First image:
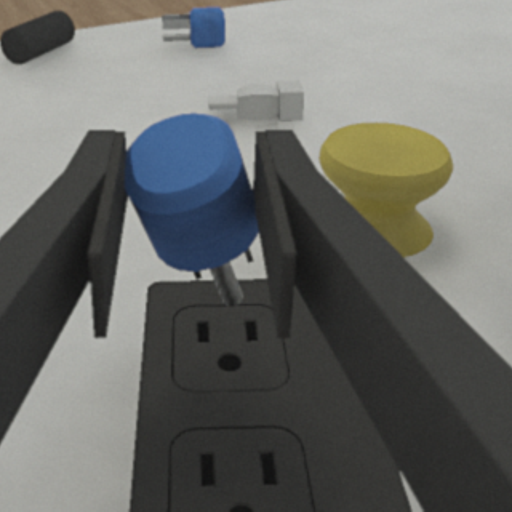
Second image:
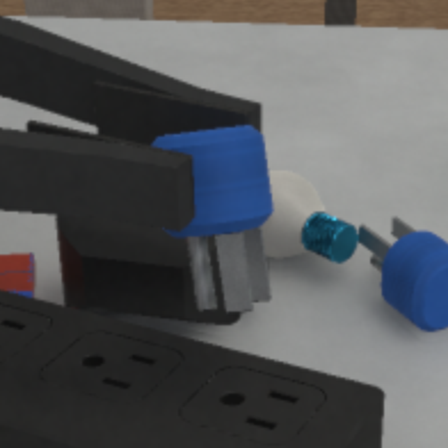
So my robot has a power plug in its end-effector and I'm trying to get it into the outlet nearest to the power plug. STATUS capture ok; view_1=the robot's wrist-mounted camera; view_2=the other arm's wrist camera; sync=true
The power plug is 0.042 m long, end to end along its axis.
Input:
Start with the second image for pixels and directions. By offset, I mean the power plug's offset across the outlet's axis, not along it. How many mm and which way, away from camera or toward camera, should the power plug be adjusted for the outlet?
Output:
3 mm toward the camera.
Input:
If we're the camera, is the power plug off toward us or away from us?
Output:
away from us
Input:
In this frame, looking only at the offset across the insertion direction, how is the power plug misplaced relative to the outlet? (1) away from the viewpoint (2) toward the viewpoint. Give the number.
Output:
1
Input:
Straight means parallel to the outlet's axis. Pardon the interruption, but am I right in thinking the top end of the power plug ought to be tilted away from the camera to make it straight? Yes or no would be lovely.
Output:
No
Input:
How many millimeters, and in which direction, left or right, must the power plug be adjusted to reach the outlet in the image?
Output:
5 mm, right
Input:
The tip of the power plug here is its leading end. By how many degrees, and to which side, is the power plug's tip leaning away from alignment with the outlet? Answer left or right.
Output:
7 degrees, right
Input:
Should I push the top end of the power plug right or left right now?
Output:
Right
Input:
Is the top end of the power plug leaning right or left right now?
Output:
Left
